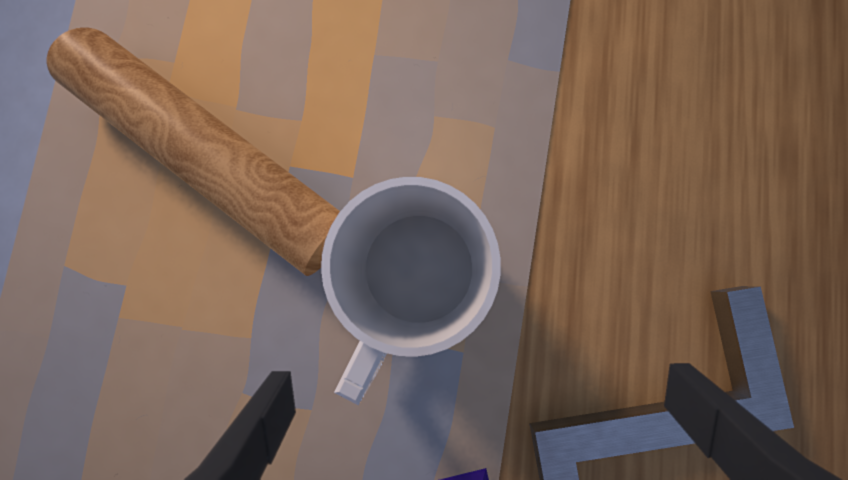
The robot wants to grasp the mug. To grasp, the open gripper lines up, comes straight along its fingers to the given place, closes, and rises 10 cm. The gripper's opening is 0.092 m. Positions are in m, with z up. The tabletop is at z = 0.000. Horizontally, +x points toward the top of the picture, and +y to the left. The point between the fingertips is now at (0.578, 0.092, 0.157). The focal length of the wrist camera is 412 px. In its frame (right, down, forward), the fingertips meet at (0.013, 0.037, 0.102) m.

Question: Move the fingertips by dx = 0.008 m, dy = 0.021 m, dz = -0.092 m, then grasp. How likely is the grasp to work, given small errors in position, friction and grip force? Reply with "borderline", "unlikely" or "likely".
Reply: borderline

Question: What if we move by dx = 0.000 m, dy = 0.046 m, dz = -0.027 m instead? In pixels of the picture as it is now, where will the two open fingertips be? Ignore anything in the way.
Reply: (180, 367) and (469, 361)

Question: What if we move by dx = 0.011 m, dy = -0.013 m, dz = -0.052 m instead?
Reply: (376, 324) and (623, 318)

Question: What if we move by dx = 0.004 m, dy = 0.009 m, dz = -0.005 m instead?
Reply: (267, 371) and (620, 364)

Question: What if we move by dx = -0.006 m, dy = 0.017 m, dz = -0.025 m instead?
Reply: (265, 389) and (564, 384)

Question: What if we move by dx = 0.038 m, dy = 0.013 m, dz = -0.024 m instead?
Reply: (282, 246) and (576, 238)

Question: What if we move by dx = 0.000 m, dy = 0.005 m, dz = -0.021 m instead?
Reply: (301, 372) and (610, 366)
